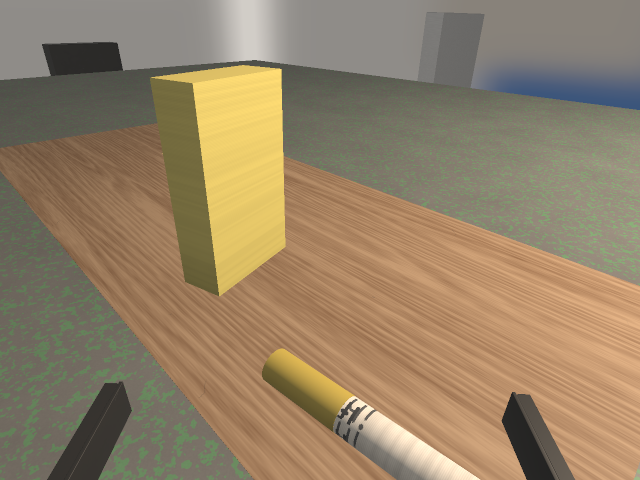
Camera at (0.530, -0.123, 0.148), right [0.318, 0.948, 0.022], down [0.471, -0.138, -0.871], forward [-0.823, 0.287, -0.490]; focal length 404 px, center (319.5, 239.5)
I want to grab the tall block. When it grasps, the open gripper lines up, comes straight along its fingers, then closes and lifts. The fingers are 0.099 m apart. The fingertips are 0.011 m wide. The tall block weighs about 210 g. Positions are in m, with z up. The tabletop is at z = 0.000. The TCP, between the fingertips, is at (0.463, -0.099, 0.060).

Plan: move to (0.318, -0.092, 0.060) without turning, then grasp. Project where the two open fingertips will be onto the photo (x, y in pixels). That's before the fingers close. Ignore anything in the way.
(159, 189) and (335, 194)

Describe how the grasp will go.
It's held firmly, and lifts cleanly.
